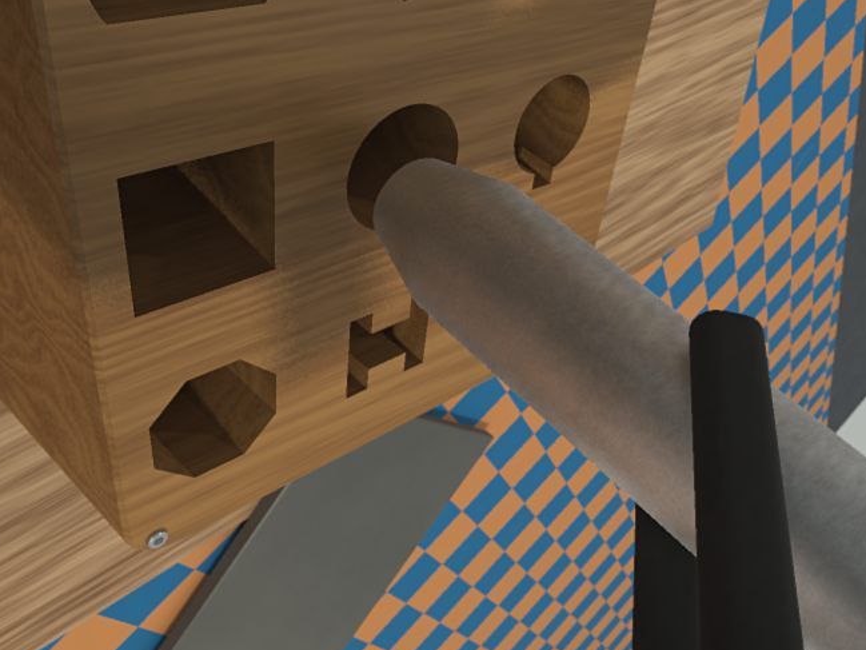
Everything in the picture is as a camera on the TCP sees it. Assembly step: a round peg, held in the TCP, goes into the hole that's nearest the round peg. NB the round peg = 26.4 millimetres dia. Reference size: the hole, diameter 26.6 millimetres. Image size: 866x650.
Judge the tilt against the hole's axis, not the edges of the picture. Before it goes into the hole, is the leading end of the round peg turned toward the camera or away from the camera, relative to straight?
away
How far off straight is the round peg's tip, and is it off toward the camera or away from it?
3°, away from the camera
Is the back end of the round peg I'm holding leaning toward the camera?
Yes.
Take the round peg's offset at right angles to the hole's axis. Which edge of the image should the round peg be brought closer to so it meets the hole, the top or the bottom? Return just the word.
top
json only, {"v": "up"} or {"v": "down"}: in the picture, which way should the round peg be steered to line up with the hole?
{"v": "up"}
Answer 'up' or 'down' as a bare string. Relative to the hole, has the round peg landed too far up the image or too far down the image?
down
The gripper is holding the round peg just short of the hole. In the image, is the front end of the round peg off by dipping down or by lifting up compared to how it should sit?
up
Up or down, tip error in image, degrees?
Up 2°
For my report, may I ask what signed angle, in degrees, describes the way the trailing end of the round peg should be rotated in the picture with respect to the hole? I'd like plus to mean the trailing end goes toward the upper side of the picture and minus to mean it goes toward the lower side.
+2°
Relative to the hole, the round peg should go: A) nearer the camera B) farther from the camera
B
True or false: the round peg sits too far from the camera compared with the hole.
False
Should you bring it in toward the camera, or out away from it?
Out away from it
